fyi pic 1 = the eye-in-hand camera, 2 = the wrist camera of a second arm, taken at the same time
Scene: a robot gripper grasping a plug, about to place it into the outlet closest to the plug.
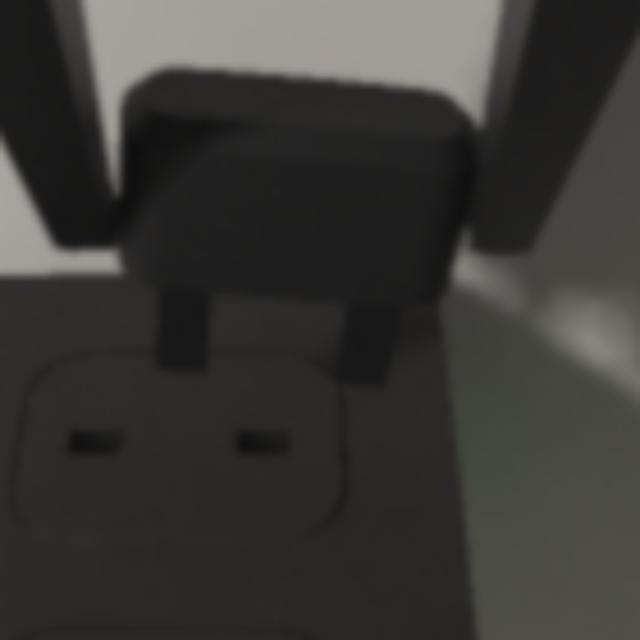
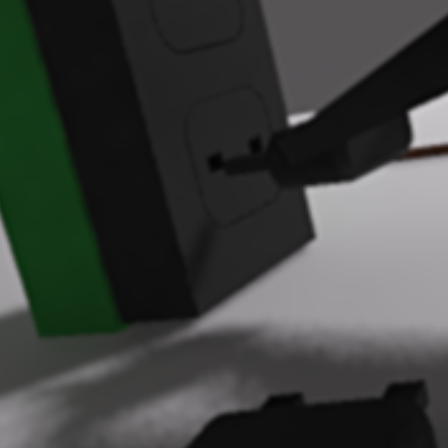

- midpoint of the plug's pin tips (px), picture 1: (271, 370)
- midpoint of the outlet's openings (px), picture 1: (180, 439)
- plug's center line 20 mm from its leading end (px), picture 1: (286, 243)
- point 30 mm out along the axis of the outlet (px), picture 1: (166, 260)
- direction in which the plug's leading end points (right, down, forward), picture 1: [-0.07, 0.57, 0.82]
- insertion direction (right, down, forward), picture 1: [0.03, 0.58, 0.82]
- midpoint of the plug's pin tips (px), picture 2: (254, 156)
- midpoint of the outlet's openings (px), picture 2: (236, 154)
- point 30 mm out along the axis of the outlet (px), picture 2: (330, 139)
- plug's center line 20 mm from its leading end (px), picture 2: (316, 147)
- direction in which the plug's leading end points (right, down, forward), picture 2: [-0.85, 0.05, 0.52]
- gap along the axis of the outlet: 13.0 mm
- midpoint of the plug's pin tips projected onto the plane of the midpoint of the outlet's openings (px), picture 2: (213, 162)
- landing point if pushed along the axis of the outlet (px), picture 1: (271, 442)
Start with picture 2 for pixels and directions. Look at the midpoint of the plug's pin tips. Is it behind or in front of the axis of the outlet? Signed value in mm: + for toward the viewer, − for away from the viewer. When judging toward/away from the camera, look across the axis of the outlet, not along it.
11.8
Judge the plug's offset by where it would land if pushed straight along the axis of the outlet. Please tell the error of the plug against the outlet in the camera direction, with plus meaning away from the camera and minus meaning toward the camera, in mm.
-11.8 mm
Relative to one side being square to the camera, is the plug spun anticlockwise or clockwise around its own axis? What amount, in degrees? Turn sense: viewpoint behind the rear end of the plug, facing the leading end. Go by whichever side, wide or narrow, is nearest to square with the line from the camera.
8° anticlockwise
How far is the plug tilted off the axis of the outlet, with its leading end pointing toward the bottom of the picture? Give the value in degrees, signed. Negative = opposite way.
-1
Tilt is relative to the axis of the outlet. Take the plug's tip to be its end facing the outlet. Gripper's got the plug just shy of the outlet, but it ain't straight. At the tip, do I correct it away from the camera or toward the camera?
Toward
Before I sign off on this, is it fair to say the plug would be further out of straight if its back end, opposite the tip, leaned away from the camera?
No
